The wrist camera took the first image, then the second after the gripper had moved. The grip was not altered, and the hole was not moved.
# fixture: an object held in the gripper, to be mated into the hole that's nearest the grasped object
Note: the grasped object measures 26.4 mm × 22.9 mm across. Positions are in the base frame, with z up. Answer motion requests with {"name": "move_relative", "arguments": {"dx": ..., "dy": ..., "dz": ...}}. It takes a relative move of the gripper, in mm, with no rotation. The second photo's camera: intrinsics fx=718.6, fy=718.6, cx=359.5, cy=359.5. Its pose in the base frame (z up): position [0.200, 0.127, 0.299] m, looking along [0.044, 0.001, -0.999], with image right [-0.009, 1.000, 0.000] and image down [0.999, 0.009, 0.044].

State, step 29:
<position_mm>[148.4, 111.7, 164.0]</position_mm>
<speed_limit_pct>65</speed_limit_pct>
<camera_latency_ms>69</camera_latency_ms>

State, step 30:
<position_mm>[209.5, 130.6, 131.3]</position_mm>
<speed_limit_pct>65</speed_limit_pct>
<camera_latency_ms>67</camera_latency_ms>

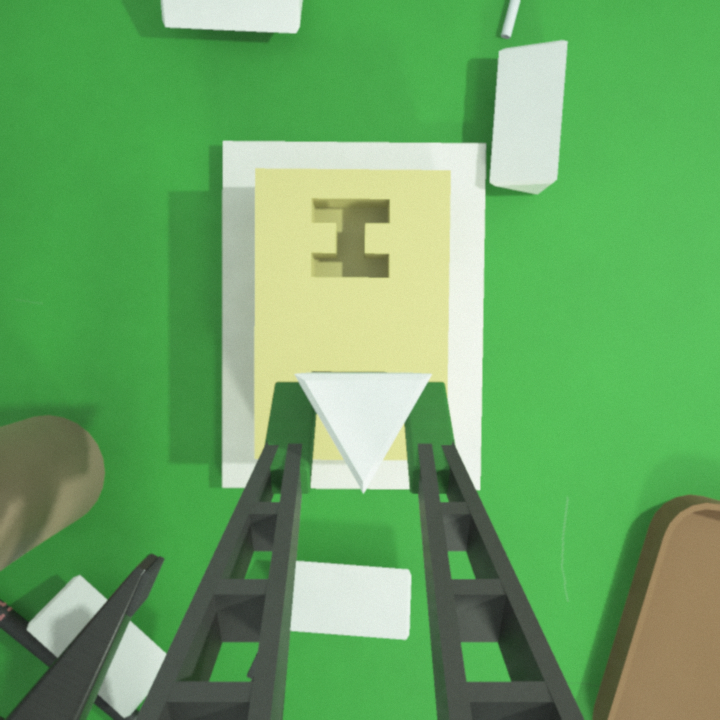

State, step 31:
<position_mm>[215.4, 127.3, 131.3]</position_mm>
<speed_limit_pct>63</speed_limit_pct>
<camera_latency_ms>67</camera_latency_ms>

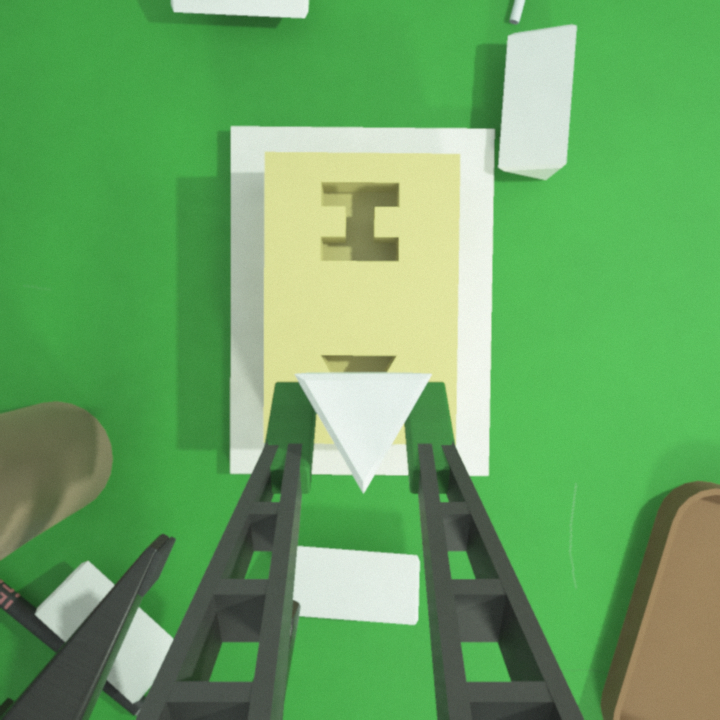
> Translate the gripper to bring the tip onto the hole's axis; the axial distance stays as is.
{"name": "move_relative", "arguments": {"dx": -1.6, "dy": 0.0, "dz": 0.0}}
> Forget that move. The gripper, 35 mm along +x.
{"name": "move_relative", "arguments": {"dx": 35.0, "dy": 0.0, "dz": 0.0}}
